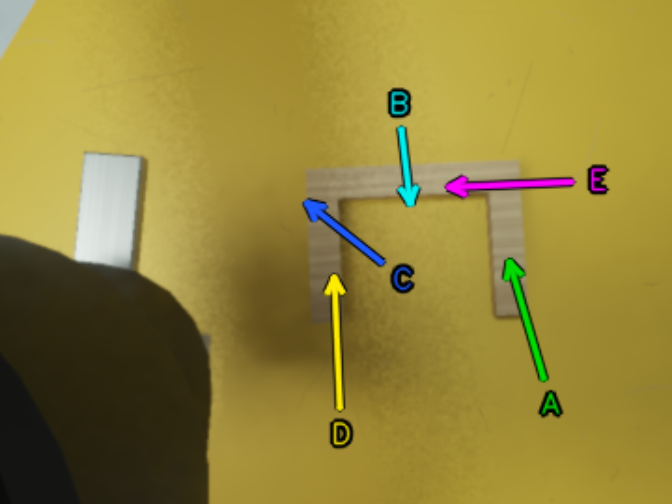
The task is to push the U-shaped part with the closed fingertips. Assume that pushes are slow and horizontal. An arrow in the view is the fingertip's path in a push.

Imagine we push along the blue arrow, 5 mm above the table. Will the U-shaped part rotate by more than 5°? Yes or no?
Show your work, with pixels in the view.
The push goes from (381, 262) to (307, 203).
In the view, it goes mostly left.
The center of mass is at (414, 221).
The push's line passes below the center of mass.
Pushing left, below the center of mass, turns it clockwise.
Answer: Yes
